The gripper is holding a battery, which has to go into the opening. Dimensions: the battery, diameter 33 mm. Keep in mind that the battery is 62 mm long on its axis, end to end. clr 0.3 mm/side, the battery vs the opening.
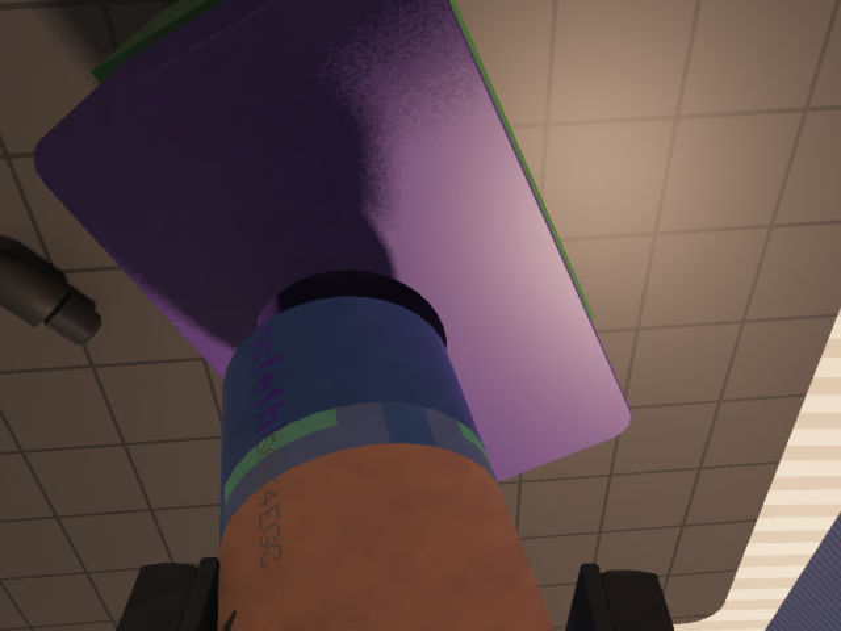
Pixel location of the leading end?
[339, 388]
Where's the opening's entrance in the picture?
[350, 353]
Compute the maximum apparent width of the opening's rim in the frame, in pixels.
196
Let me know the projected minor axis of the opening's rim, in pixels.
153
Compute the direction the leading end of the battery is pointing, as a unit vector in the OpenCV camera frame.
[-0.21, -0.59, 0.78]
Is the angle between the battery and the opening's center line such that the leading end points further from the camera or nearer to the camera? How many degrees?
1 degree nearer
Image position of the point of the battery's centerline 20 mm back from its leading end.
[359, 497]
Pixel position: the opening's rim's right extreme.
[446, 356]
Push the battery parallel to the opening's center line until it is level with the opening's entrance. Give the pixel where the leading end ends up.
[343, 320]
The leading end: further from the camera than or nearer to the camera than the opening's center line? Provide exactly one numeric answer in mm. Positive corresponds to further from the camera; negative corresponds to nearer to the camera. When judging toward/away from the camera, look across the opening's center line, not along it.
-6.9
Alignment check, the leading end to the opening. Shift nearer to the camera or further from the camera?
further
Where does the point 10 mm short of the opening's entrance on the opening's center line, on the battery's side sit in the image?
[349, 392]
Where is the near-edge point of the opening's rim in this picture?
[353, 270]
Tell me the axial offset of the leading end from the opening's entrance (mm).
16.9
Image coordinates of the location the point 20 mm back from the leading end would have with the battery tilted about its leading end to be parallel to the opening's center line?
[334, 496]
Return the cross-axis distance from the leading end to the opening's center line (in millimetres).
7.0
